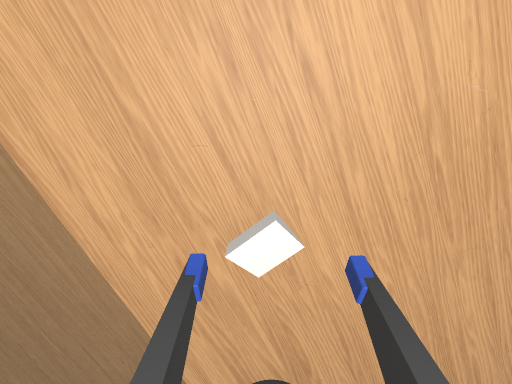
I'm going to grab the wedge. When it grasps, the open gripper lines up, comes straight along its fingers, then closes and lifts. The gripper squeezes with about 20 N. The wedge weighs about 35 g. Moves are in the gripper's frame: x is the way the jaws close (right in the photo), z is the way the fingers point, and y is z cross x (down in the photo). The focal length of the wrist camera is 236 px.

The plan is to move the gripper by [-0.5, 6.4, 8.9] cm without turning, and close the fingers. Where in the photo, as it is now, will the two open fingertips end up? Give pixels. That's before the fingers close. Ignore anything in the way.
[226, 229] and [295, 230]

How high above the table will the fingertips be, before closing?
1.6 cm

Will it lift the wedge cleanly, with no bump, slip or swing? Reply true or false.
false
